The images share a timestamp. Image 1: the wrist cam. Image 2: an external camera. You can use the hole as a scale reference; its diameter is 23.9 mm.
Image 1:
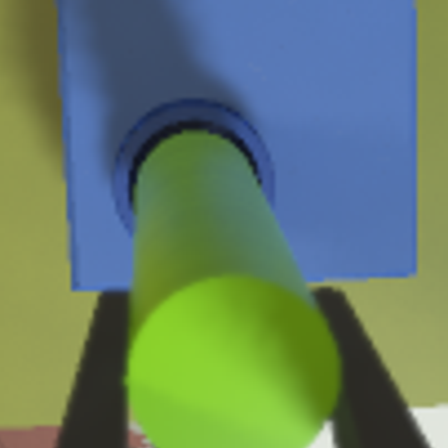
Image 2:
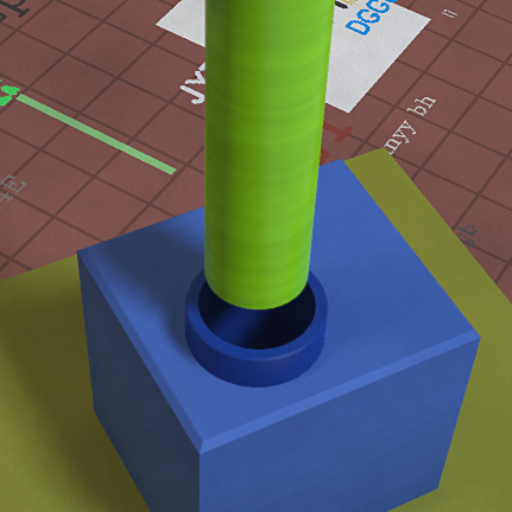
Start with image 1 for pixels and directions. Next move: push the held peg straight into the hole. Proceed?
Yes. It's lined up and straight, so push it straight in.

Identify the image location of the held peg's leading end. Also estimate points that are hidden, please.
(196,191)

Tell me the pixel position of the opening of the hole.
(194,186)

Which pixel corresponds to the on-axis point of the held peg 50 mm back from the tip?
(210,263)

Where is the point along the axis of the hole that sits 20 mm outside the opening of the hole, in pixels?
(199,210)

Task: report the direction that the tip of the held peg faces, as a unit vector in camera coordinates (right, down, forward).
[-0.01, -0.16, 0.99]

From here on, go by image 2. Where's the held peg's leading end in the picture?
(256,269)

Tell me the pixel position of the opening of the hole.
(257,303)

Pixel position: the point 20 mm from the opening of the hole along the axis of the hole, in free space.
(261,235)

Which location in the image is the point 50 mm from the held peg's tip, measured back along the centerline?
(266,67)

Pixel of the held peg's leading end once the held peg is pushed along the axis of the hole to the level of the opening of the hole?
(254,300)

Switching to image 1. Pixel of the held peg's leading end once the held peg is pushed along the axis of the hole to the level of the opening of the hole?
(193,181)
